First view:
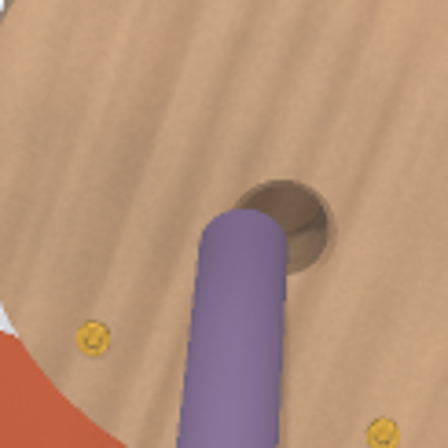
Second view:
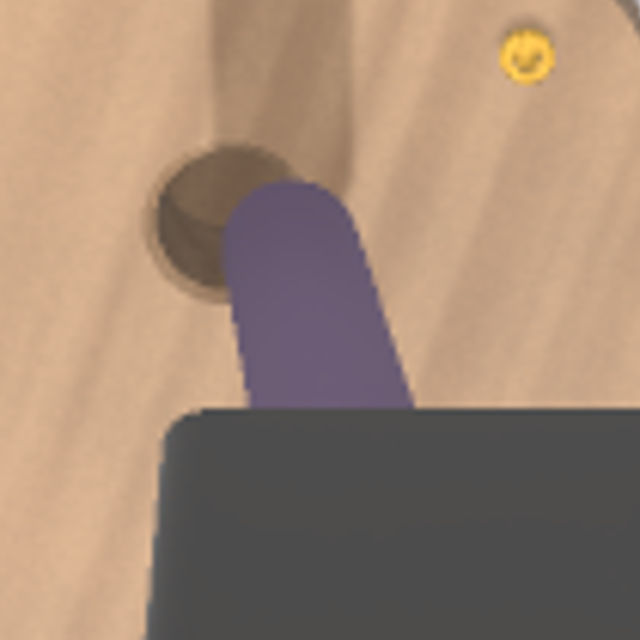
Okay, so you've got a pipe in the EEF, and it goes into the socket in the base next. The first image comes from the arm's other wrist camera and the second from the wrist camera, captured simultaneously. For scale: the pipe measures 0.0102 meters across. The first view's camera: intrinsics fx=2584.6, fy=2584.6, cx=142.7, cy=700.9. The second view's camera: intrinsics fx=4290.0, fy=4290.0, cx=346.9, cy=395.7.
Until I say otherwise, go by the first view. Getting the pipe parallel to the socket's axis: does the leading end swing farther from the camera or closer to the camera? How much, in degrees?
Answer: 6 degrees farther

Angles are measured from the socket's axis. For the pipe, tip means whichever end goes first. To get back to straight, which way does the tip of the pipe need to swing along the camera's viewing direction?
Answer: Away from the camera

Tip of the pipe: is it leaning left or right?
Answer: Right.

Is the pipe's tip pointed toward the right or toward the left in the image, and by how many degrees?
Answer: Toward the right, 3°
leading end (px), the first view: [243, 249]
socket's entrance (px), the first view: [281, 233]
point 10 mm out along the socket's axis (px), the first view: [283, 263]
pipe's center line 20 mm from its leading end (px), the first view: [236, 331]
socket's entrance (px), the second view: [229, 224]
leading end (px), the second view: [290, 247]
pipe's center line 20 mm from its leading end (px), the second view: [306, 311]
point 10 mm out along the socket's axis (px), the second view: [229, 268]
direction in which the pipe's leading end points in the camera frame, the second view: [-0.07, -0.25, 0.96]
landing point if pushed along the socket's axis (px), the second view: [289, 223]
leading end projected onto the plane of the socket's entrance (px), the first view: [243, 233]
